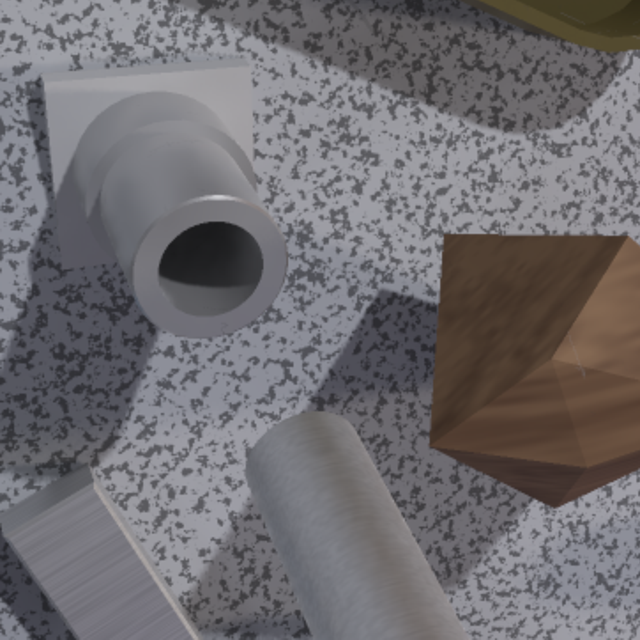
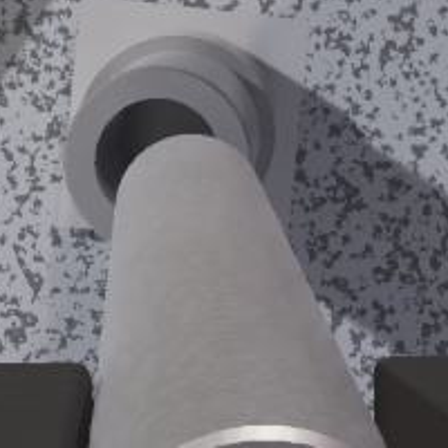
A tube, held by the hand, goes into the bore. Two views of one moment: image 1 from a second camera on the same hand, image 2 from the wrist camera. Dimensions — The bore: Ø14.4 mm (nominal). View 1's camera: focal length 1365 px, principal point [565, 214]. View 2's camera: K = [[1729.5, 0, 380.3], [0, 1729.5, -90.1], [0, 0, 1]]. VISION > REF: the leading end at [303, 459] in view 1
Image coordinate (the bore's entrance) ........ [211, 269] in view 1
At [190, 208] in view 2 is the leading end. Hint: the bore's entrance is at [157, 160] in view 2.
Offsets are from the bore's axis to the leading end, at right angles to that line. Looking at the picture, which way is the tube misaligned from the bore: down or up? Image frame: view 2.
Up
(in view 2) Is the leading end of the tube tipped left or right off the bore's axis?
Left
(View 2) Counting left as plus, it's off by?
-7 mm
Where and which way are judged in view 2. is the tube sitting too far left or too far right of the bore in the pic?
too far right
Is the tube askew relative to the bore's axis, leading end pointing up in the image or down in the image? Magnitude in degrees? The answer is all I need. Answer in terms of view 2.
Down, 0.2°
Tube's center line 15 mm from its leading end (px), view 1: [344, 544]
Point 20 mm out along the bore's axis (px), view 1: [247, 335]
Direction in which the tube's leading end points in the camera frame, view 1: [-0.44, -0.47, 0.77]
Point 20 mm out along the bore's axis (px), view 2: [139, 186]
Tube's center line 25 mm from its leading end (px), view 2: [198, 257]
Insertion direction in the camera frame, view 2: [-0.04, 0.01, 1.00]
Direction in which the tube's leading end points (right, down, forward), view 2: [-0.14, 0.02, 0.99]
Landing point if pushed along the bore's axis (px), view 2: [215, 153]
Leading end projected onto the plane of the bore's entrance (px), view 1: [224, 310]
